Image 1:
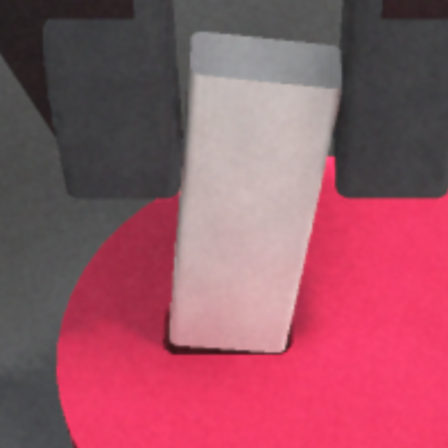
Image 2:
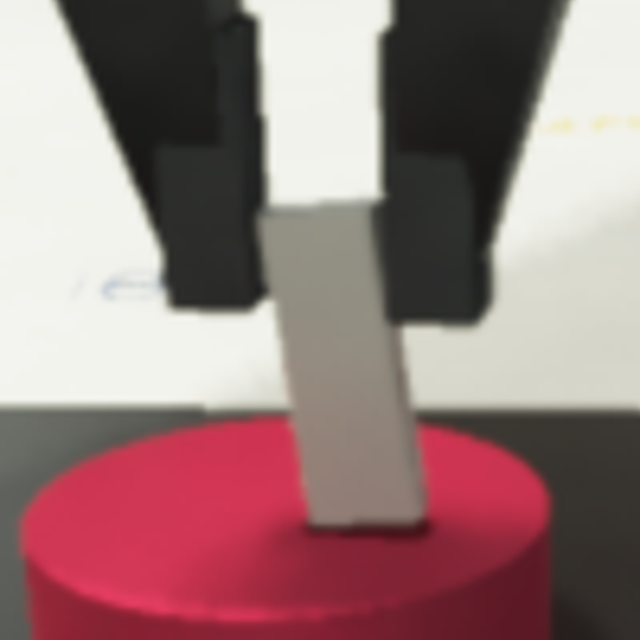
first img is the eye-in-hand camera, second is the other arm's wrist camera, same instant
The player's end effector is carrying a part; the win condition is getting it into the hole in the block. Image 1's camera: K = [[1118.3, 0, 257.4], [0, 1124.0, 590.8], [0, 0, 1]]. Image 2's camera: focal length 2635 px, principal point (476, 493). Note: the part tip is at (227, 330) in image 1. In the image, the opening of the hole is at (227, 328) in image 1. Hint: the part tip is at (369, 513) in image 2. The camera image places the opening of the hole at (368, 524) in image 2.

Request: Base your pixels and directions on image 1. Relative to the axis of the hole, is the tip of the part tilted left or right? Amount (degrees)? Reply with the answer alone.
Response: left, 7 deg
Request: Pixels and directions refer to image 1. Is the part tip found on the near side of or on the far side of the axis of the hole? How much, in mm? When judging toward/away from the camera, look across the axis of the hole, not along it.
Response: near side, 1 mm
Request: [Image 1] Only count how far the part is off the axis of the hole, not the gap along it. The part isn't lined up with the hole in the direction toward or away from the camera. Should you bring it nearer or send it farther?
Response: Farther
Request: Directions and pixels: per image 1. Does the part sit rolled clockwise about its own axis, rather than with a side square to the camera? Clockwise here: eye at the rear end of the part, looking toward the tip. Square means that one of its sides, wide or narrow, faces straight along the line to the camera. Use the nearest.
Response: no
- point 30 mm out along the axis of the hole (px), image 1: (218, 91)
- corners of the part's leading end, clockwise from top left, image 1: (170, 306), (284, 315), (285, 353), (169, 344)
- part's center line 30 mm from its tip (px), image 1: (263, 91)
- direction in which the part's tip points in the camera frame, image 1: [-0.12, 0.44, 0.89]
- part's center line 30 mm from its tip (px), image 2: (322, 234)
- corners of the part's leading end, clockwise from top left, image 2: (320, 506), (432, 501), (419, 520), (307, 525)
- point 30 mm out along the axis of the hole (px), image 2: (356, 245)
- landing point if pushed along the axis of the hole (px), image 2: (370, 521)
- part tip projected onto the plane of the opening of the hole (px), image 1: (228, 335)
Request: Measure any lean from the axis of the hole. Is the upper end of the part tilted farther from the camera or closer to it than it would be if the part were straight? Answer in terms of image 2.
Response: farther
